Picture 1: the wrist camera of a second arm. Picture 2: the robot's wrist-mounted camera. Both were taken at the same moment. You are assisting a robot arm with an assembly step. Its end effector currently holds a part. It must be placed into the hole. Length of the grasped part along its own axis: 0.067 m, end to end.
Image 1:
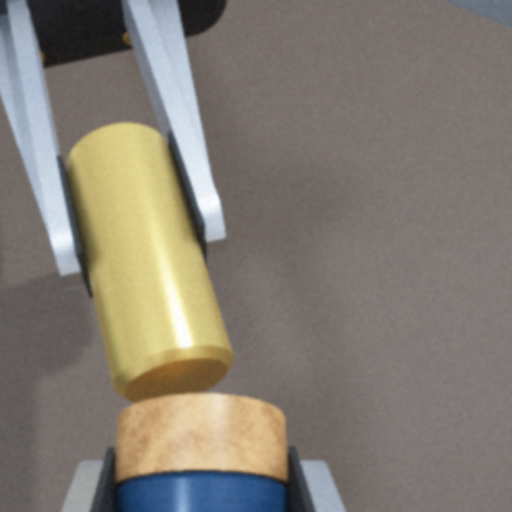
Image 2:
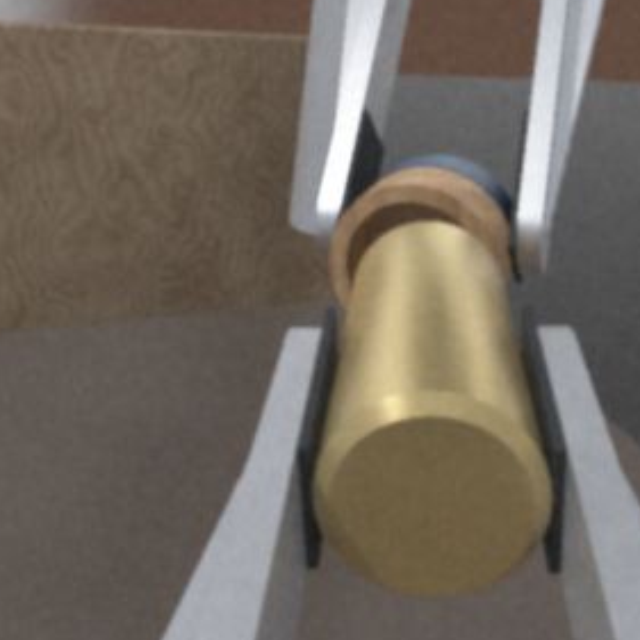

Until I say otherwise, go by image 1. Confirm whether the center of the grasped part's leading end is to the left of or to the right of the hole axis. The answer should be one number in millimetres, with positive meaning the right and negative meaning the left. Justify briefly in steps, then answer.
Tip at [176, 382], hole at [200, 421]
Gap along the axis ≈ 9.0 mm
Pushed straight in, it lands at [175, 421]
Its miss has a component of 24.5 px to the left
Scale that way ≈ 4.62 px/mm
Offset = 24.5 / 4.62 = 5.3 mm
=> -5.3
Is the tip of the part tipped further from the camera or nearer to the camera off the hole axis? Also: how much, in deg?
1° nearer
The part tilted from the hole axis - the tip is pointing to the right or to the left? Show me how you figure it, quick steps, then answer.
Tip at [176, 382]
50 mm back along its center line: [129, 206]
If it were straight, that would be at [176, 199]
The difference has a component of 46.8 px to the left
At about 3.9 px/mm, that's 46.8 / 3.9 = 12.0 mm
Its tail end leans asin(12.0 / 50) = 14° that way, so its tip points to the right
=> Right
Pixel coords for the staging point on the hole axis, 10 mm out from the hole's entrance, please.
[199, 378]
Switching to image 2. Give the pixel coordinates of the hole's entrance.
[412, 270]
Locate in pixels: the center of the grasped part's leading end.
[428, 288]
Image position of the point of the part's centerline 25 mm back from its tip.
[428, 347]
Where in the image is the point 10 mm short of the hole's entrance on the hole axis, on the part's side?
[399, 287]
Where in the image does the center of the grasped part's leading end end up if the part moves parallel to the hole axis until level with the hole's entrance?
[438, 272]
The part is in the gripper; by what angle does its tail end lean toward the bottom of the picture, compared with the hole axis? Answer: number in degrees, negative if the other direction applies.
0
